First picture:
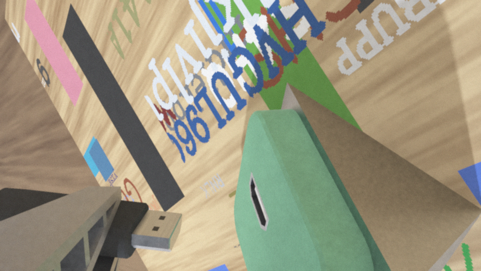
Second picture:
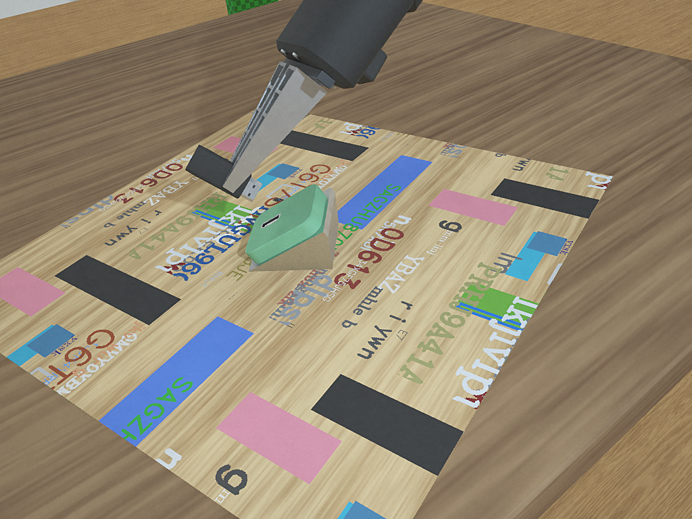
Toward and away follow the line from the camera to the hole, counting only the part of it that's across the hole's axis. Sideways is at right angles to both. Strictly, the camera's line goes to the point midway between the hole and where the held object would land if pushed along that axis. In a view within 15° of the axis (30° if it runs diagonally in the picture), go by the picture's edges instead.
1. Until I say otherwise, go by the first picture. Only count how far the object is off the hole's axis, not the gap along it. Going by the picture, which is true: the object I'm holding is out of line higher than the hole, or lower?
lower
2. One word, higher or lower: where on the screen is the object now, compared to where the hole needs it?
lower
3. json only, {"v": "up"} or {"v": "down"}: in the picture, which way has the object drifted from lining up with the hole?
{"v": "down"}
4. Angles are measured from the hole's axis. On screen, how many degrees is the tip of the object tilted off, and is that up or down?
13°, down
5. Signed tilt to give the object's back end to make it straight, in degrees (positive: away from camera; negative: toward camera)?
-16°
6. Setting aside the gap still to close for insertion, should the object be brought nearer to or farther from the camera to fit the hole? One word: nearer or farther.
farther
